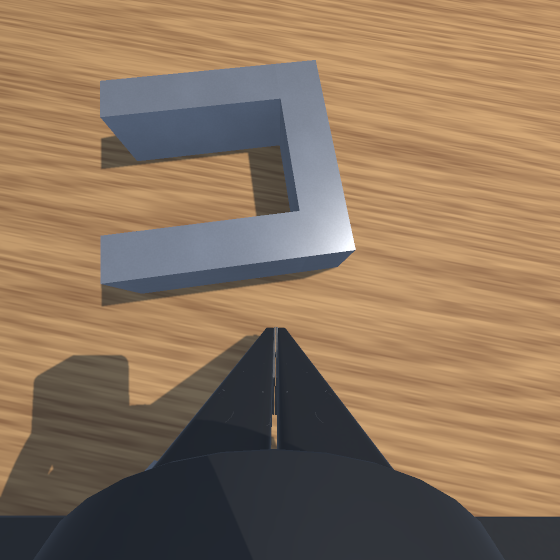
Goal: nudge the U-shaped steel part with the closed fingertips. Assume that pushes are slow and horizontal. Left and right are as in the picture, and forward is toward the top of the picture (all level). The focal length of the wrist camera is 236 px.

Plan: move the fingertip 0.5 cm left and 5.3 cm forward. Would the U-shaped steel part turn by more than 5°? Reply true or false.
false

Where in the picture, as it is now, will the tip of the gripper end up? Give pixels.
(266, 237)

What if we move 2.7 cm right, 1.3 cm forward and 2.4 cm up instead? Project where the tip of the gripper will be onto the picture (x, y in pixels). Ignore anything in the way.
(345, 312)

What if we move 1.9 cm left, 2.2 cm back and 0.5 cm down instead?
(235, 389)
